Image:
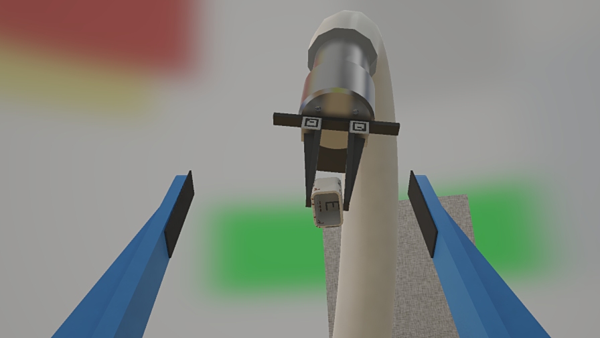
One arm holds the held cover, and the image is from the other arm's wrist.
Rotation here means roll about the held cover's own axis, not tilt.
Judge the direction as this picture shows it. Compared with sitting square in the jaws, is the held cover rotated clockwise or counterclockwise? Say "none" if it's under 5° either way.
Counterclockwise
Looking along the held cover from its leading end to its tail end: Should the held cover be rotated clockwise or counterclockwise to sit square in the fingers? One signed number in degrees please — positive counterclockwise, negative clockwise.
-10.6
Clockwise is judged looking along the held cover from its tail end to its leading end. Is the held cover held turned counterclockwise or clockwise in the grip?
Clockwise
